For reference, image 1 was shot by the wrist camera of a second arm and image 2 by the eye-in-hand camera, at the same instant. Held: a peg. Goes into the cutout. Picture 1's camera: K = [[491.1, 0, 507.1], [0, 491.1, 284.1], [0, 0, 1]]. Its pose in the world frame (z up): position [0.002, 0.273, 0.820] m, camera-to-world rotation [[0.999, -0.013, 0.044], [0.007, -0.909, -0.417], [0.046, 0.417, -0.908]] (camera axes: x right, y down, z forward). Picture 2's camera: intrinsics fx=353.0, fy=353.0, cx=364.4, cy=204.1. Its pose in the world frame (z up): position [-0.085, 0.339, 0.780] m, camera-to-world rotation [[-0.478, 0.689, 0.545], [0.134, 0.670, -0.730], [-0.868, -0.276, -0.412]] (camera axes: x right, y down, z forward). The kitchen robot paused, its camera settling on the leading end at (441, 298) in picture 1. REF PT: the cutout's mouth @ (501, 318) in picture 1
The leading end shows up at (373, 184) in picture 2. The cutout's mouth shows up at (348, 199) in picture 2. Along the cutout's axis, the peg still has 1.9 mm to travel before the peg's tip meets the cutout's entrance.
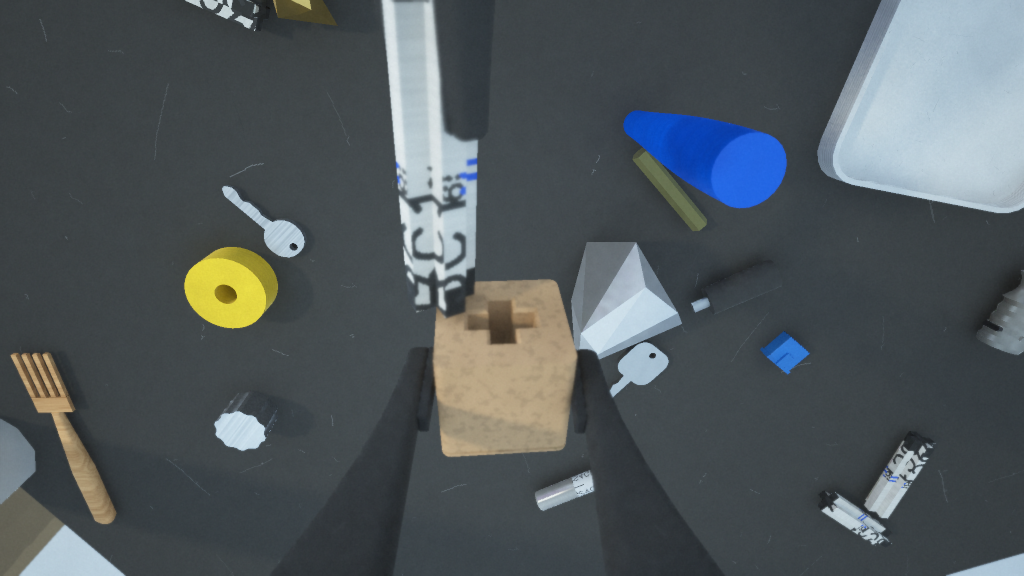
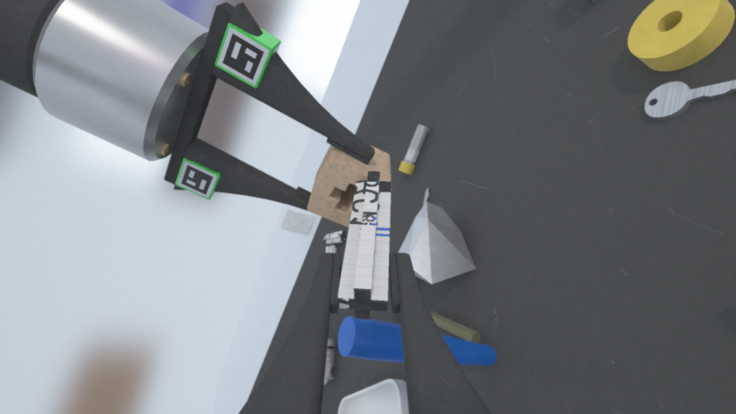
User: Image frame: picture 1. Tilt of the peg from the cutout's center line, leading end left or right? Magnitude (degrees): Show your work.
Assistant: Leading end at (441, 298)
50 mm back along its center line: (434, 75)
If it were straight, that would be at (424, 73)
The difference has a component of 10.9 px right
At about 5.73 px/mm, that's 10.9 / 5.73 = 1.9 mm
Its rear end leans asin(1.9 / 50) = 2° that way, so its leading end points left
So: left, 2 deg

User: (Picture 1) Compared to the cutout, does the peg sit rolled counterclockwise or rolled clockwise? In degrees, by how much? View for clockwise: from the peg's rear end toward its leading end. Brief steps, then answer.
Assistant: Across its leading end, its midline runs from (414, 307) to (467, 290)
Matched to the cutout, that would run from (412, 298) to (471, 298)
So it's rolled about 27° counterclockwise
So: counterclockwise, 27 deg

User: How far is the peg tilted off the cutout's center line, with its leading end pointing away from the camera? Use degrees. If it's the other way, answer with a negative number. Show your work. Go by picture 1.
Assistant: Leading end at (441, 298)
50 mm back along its center line: (434, 75)
If it were straight, that would be at (424, 73)
The difference has a component of 1.8 px closer to the camera
At about 1.37 px/mm, that's 1.8 / 1.37 = 1.3 mm
Its rear end leans asin(1.3 / 50) = 1° that way, so its leading end points farther from the camera
So: +1

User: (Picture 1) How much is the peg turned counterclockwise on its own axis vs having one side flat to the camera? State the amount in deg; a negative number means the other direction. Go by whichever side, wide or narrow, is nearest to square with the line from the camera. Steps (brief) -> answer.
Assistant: Across its leading end, its midline runs from (414, 307) to (467, 290)
Square to the camera, that would run from (411, 299) to (471, 297)
So it's rolled about 24° counterclockwise
So: +24

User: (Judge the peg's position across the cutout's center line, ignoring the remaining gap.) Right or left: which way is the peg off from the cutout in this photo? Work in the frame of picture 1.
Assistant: It's off to the left.

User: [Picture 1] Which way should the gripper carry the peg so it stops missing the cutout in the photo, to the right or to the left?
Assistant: It should carry it to the right.

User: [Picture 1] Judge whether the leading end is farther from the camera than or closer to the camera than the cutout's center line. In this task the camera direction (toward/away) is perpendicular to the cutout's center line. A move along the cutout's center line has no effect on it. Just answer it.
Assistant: farther
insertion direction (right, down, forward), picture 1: [-0.02, 0.81, 0.58]
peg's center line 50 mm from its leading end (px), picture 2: (365, 273)
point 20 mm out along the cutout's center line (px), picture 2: (344, 228)
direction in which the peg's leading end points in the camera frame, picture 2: [0.07, -0.62, 0.78]
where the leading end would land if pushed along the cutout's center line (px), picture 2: (373, 182)
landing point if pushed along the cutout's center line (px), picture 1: (442, 304)

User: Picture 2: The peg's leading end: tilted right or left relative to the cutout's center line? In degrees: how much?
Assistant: right, 2 deg

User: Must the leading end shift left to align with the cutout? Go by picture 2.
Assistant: yes

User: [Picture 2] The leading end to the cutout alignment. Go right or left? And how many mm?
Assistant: left, 10.8 mm
